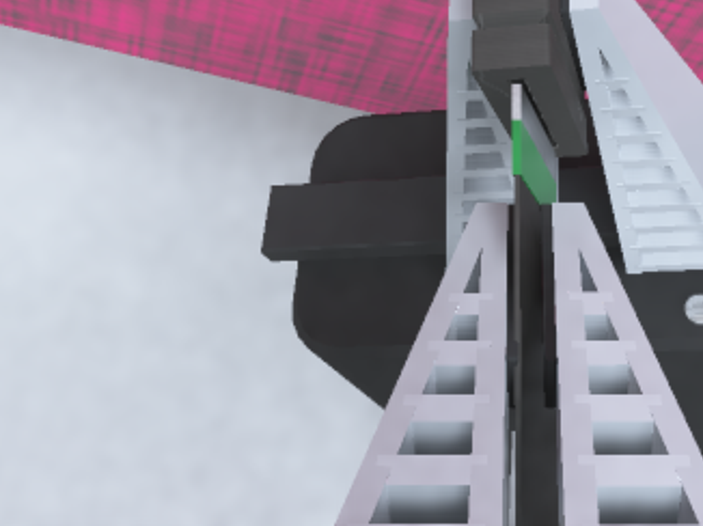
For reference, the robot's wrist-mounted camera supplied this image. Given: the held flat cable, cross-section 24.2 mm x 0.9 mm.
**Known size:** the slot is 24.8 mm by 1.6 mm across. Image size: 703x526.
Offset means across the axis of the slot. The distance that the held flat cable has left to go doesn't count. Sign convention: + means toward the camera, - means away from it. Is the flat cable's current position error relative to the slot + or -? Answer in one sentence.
The error is +.
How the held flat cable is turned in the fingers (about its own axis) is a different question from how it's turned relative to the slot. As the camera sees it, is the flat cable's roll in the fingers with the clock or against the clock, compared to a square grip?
against the clock
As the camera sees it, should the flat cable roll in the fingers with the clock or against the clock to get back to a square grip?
with the clock
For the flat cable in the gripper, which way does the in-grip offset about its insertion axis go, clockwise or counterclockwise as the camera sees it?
counterclockwise
